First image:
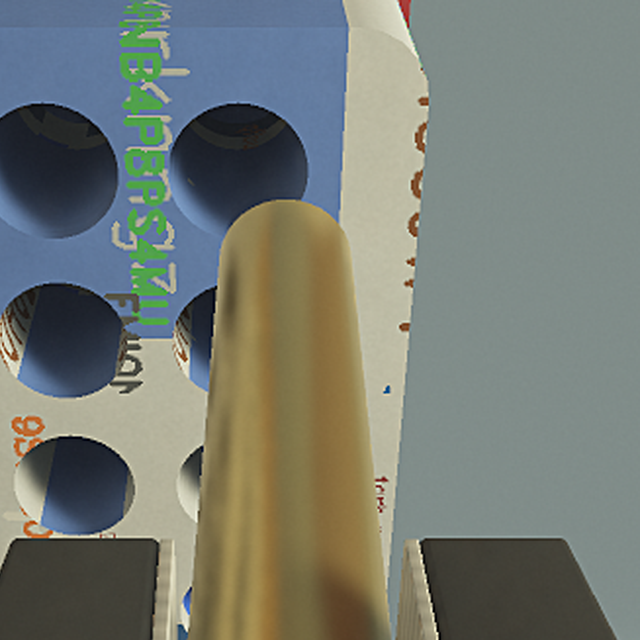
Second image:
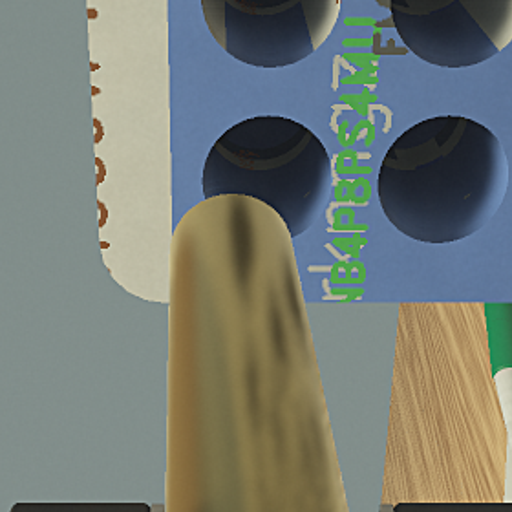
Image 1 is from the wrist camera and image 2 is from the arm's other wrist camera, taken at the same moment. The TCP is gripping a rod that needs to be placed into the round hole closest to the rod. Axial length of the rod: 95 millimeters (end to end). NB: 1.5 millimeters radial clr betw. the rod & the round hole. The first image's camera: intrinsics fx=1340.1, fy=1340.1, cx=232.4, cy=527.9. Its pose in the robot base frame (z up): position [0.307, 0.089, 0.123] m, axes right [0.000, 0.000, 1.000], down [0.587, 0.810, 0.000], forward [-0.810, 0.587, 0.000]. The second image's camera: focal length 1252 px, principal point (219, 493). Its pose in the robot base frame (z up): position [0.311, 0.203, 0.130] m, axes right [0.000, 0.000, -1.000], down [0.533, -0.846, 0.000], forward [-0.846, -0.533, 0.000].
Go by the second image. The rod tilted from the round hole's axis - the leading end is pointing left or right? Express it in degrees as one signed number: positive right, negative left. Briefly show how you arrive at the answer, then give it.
Leading end at (230, 248)
50 mm back along its center line: (252, 472)
If it were straight, that would be at (235, 472)
The difference has a component of 16.8 px right
At about 12.2 px/mm, that's 16.8 / 12.2 = 1.4 mm
Its back end leans asin(1.4 / 50) = 2° that way, so its leading end points left
So: -2
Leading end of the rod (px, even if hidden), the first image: (285, 255)
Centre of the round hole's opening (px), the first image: (237, 173)
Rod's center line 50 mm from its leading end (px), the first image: (287, 528)
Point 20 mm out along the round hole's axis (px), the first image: (238, 240)
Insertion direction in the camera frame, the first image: [0.00, -0.59, 0.81]
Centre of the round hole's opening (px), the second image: (267, 181)
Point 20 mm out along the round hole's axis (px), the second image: (272, 235)
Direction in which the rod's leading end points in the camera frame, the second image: [-0.03, -0.53, 0.85]
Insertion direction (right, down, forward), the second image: [0.00, -0.53, 0.85]
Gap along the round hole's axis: 24.0 mm
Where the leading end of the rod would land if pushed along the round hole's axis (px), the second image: (229, 181)
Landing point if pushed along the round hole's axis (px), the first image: (279, 172)
